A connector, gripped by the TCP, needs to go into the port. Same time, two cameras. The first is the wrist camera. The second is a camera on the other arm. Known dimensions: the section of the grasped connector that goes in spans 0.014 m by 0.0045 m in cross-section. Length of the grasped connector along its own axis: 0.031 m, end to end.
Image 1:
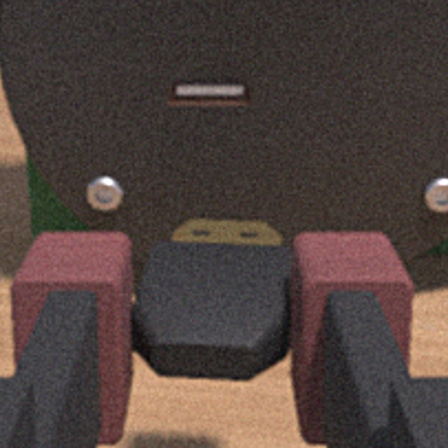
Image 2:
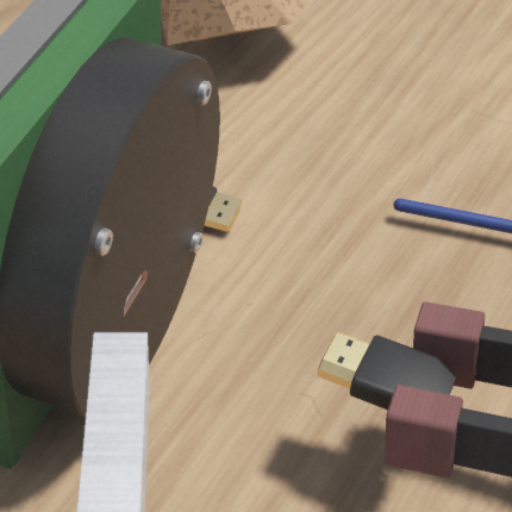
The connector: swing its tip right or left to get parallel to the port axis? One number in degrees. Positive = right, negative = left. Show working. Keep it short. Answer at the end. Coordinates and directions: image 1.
Tip at (227, 235)
30 mm back along its center line: (205, 356)
If it were straight, that would be at (224, 355)
The difference has a component of 18.9 px left
At about 9.44 px/mm, that's 18.9 / 9.44 = 2.0 mm
Its rear end leans asin(2.0 / 30) = 4° that way, so its tip points right
=> -4
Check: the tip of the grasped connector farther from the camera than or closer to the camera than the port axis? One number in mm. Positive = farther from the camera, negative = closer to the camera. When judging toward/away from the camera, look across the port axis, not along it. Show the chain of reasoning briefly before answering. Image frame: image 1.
Image 1: tip at (227, 235), port at (209, 91)
Image 2: tip at (327, 351), port at (135, 290)
Let g be the gap along the axis, d the offset away from image 1's camera, and s the offset to the right in image 1
s ≈ 3.9 mm
In image 1 it looks 18.5 mm out along the axis: 0.3 g + 0.95 d - 0.03 s = 18.5
In image 2 it looks 50.2 mm out along the axis: 0.96 g + 0.2 d + 0.2 s = 50.2
Solving: g = 50.7 mm, d = 3.6 mm
=> +3.6
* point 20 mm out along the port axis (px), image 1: (206, 129)
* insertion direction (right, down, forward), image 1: [0.03, -0.40, 0.91]
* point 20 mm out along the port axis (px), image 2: (208, 314)
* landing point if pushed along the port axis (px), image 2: (141, 291)
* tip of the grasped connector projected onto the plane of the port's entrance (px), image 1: (231, 112)
